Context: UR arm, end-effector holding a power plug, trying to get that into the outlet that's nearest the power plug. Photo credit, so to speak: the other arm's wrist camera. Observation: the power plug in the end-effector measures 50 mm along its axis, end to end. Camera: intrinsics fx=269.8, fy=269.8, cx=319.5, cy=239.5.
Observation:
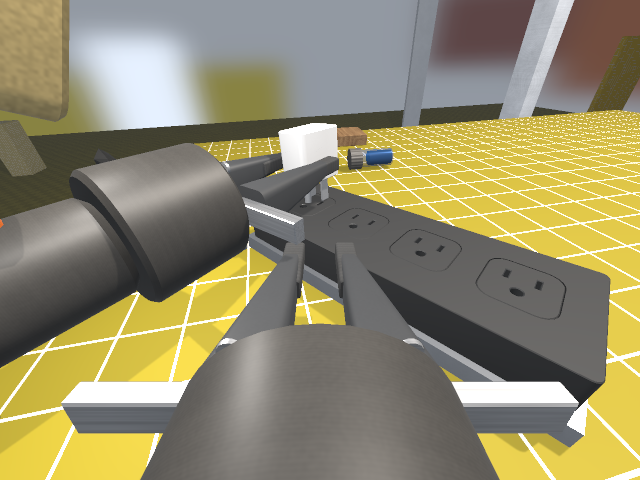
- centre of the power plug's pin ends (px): [314, 199]
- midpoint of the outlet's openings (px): [309, 203]
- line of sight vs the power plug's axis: 67 deg
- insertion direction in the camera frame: [0.03, 0.83, 0.55]
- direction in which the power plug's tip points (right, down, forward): [0.06, 0.85, 0.53]

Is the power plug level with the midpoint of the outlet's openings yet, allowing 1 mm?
yes
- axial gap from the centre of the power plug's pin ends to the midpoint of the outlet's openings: 0.5 mm
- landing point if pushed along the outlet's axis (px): [314, 200]

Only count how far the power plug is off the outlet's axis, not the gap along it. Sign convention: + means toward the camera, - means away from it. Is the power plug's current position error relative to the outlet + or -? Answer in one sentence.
The error is -.

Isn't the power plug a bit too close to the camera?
No

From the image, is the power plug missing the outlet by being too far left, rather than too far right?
No

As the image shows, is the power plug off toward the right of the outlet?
Yes

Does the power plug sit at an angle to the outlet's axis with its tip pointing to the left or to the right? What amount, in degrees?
2 deg right

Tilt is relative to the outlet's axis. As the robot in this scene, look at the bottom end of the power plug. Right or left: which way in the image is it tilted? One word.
right

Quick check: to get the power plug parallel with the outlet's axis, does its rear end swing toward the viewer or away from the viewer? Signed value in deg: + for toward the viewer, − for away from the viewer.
+2

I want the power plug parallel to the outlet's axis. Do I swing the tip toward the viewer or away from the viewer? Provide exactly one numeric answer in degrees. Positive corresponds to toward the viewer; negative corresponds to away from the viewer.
-2
